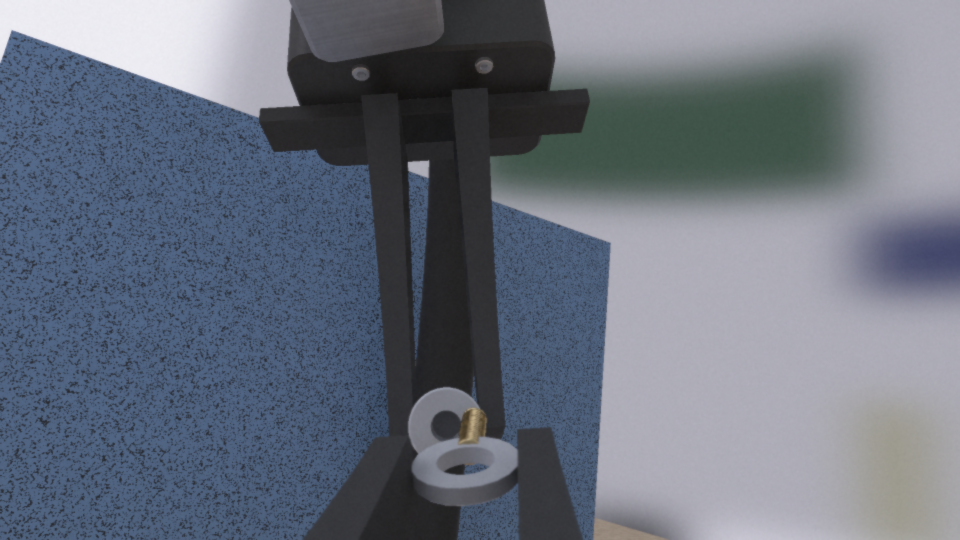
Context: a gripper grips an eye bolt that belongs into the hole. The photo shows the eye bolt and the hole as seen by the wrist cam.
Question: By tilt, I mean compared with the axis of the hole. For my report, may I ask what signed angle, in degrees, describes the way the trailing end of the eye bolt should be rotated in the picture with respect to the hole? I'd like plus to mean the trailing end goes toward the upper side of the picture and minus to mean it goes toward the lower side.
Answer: +20°
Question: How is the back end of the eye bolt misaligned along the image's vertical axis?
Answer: Tilted down
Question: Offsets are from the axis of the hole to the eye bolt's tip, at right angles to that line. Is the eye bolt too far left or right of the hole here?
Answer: right
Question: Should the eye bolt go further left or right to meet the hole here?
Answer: left
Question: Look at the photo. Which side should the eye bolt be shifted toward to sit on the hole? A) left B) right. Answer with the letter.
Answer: A
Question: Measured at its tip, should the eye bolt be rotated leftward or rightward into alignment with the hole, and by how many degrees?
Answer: Leftward, 5°
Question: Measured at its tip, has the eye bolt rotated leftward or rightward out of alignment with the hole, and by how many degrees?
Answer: Rightward, 5°
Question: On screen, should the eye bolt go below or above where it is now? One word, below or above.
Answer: below
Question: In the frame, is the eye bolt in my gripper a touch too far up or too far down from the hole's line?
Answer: up
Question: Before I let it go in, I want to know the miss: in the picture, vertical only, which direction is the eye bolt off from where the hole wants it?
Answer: Up
